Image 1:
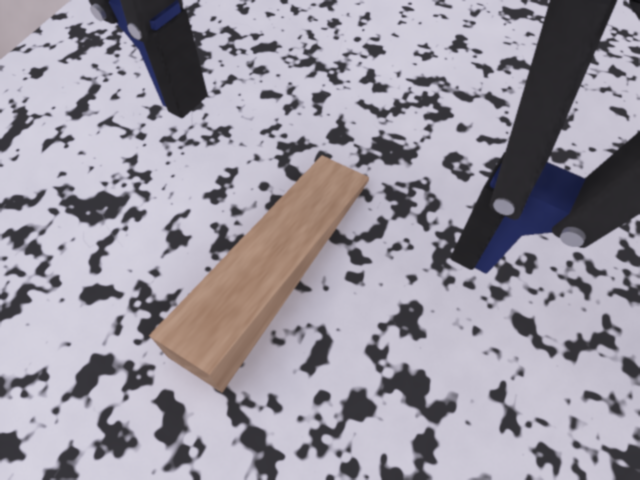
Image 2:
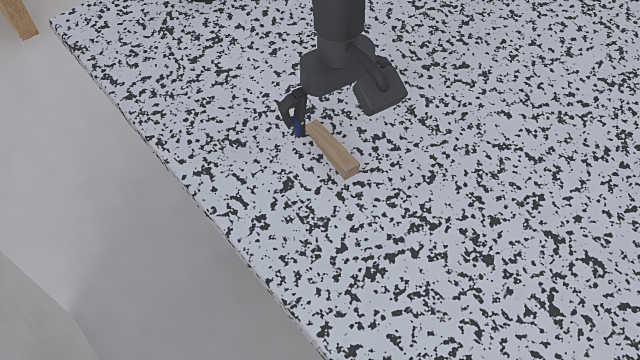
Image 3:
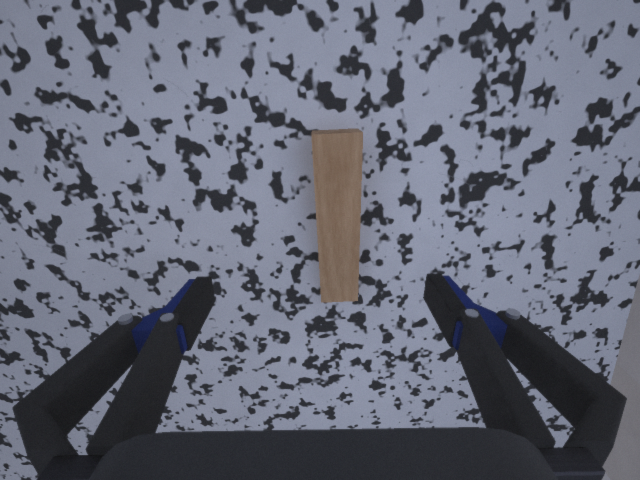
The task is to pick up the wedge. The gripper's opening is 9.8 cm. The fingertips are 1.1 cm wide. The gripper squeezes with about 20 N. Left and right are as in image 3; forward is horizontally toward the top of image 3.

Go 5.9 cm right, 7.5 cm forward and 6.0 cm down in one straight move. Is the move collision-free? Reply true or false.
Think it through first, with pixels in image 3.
Path of the gripper's tip: [319, 287] to [426, 109]
Height above the table: 5.5 cm to -0.5 cm
After 8.7 cm, a finger hits the wedge at [312, 134].
Answer: false
